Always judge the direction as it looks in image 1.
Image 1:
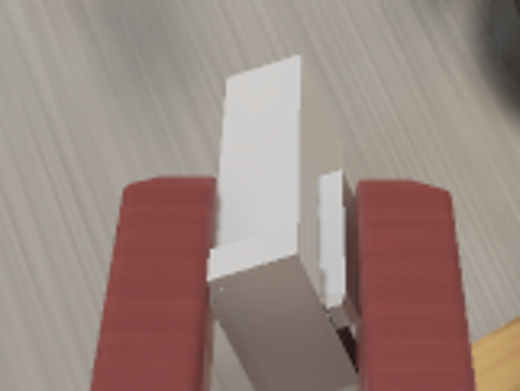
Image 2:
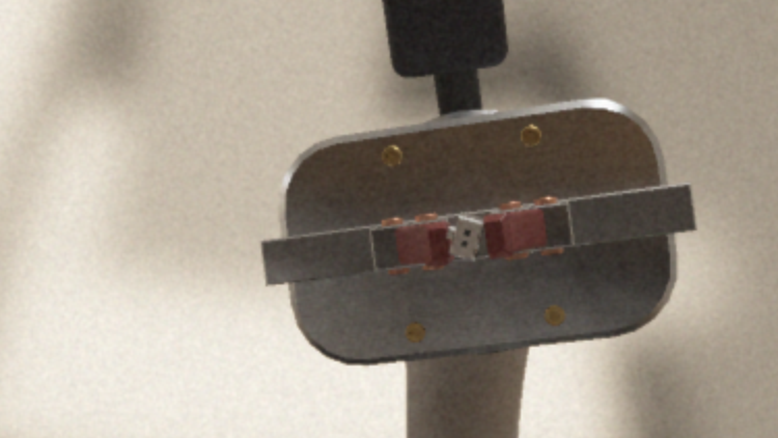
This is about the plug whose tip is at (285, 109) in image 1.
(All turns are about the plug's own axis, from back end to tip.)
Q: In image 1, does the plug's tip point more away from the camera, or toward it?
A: Away
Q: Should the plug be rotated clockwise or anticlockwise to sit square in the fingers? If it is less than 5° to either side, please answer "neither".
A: Clockwise
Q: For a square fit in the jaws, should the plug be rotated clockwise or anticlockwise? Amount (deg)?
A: Clockwise, 22°
